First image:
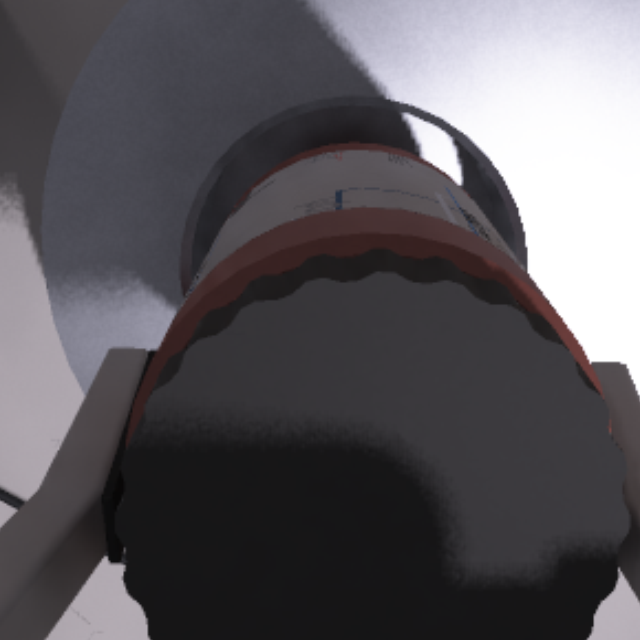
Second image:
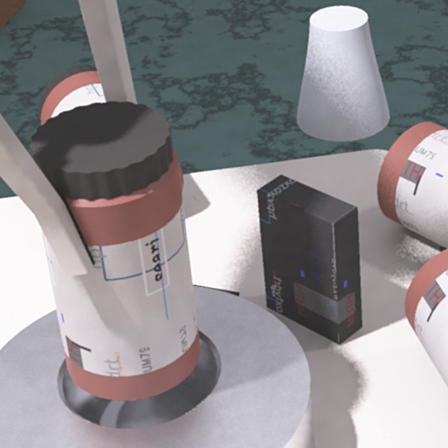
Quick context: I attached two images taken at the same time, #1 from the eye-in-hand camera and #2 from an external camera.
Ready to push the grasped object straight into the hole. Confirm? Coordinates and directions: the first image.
Yes. It's lined up and straight, so push it straight in.
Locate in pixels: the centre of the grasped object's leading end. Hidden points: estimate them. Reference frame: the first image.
(356, 285)
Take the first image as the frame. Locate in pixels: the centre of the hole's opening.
(356, 271)
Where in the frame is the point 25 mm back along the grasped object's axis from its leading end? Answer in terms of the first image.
(359, 317)
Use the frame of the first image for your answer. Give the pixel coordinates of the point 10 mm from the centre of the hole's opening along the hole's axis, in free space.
(357, 282)
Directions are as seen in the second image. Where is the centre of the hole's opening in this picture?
(139, 370)
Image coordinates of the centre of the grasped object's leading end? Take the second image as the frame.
(134, 358)
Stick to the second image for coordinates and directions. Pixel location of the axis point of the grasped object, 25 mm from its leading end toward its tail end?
(127, 311)
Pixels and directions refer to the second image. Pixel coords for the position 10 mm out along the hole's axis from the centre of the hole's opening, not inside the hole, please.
(136, 352)
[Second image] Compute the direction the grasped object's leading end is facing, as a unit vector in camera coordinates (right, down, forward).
[0.08, 0.86, 0.51]
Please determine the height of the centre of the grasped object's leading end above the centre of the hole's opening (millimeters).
6.8
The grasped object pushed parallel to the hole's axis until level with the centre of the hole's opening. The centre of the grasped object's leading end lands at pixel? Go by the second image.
(136, 370)
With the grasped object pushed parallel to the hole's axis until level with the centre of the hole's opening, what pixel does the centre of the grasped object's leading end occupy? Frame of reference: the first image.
(356, 277)
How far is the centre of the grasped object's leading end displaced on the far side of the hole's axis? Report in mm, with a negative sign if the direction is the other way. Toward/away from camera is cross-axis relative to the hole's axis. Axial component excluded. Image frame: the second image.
0.7
